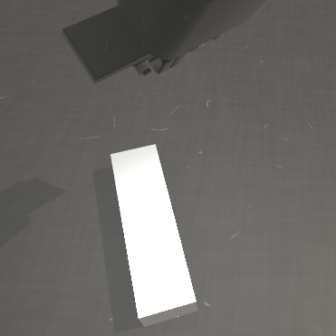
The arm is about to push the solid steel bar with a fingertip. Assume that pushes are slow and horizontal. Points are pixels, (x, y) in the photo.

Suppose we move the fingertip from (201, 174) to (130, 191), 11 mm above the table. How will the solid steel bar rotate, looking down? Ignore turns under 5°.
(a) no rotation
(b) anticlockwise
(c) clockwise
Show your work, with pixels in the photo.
In the photo, it goes mostly left.
The center of mass is at (150, 225).
The push's line passes above the center of mass.
Pushing left, above the center of mass, turns it counterclockwise.
Answer: b
